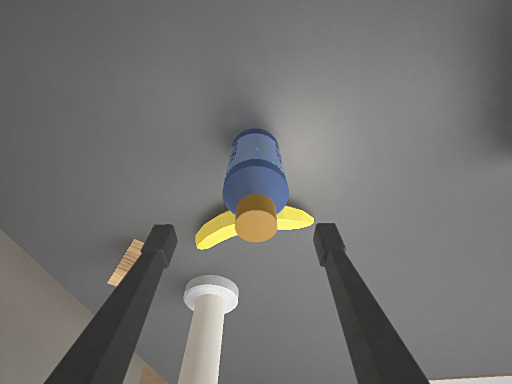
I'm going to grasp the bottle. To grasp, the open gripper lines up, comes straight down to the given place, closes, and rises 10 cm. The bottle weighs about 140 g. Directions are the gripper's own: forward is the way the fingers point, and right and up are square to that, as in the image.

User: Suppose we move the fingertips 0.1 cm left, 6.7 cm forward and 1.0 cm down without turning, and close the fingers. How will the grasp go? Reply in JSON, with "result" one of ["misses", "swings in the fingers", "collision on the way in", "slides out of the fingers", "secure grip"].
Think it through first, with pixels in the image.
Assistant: Open fingertips: (200, 184) and (293, 183)
Their height above the table: 6.5 cm
Way in: clear.
The fingers overlap it by 5.1 cm from their tips.
Width at the pads: 5.1 cm
Once gripped, the pads press on it head-on.
Weight: about 140 g
Center of mass: (255, 174), 0.1 cm horizontally from the middle of where it's gripped
The pads can hold that.
Answer: {"result": "secure grip"}
